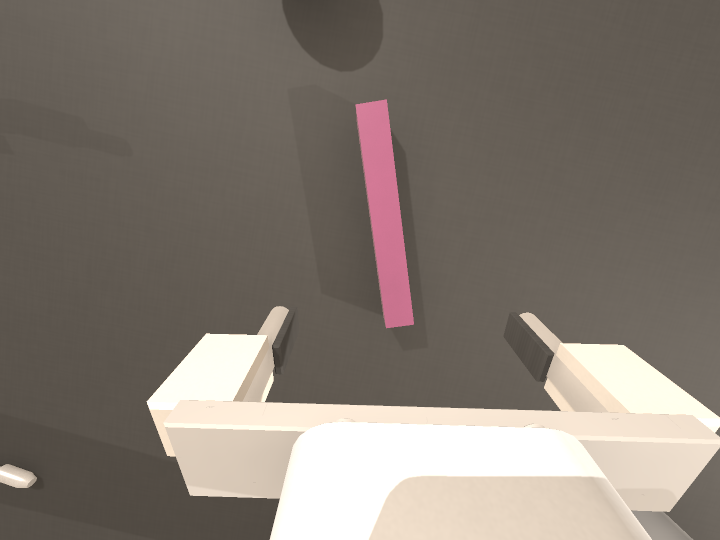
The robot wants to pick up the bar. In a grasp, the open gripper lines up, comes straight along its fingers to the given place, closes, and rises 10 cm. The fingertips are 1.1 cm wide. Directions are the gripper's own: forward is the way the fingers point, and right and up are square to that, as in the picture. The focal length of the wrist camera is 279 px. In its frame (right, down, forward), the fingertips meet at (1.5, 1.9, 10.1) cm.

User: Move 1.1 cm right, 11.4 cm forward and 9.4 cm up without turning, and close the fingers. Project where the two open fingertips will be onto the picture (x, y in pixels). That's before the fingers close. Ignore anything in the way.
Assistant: (348, 83) and (472, 85)

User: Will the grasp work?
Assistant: No

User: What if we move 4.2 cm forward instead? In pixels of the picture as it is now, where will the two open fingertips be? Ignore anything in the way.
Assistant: (317, 272) and (467, 276)

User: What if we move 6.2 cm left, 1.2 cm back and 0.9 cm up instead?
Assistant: (90, 310) and (329, 316)
